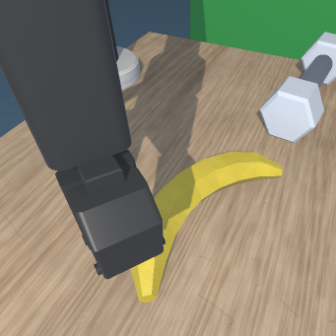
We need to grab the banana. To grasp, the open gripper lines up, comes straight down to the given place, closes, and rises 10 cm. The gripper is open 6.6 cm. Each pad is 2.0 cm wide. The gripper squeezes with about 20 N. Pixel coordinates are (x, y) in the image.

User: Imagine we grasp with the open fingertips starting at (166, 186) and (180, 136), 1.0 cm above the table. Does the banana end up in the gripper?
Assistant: No.
